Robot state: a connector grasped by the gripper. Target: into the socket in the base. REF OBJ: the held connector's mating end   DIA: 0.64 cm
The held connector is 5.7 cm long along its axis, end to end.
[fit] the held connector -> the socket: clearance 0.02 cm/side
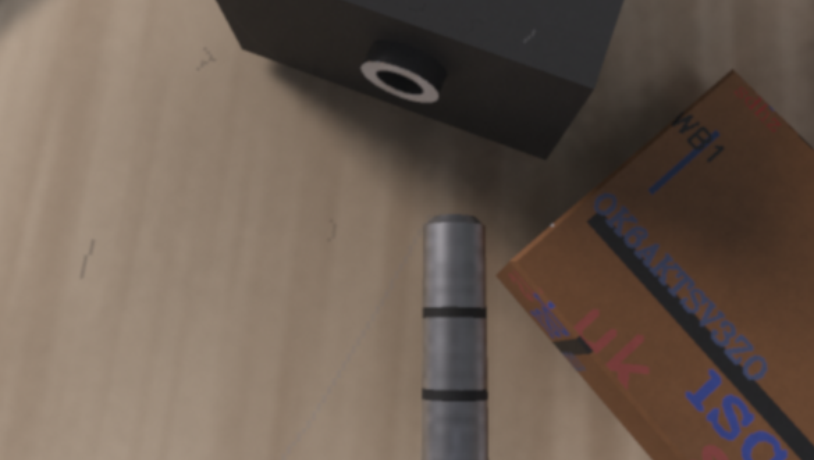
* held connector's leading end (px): (454, 217)
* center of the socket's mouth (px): (399, 82)
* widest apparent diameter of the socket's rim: 52 px
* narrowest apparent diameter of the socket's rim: 17 px
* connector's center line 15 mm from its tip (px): (454, 371)
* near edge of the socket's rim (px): (401, 74)
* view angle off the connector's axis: 81°
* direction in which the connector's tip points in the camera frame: [0.01, -0.96, 0.27]
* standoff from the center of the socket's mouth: 18 mm
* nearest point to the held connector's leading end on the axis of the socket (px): (348, 205)
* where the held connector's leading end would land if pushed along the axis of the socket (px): (510, 67)

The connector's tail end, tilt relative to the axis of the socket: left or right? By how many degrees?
20° right

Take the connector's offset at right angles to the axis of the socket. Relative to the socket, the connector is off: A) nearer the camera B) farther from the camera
A

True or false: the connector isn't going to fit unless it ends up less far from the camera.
False
